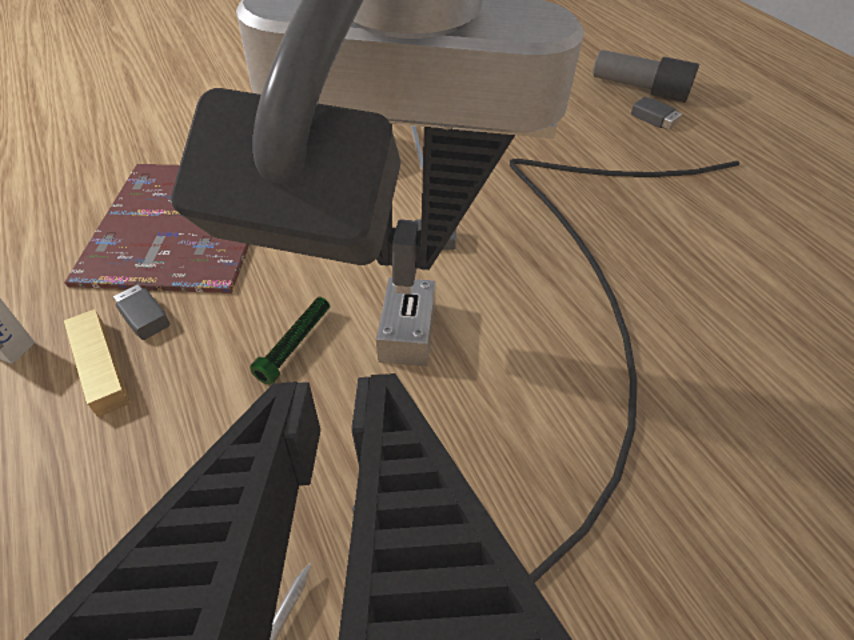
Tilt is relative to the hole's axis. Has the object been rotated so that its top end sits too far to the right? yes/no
yes
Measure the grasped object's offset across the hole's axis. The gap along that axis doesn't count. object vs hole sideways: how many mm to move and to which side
2.0 mm, right
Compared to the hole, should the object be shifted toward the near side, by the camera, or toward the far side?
Toward the far side, 4.3 mm.
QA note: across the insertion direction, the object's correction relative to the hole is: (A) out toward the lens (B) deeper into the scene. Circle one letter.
B
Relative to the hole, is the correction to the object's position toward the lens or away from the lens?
Away from the lens
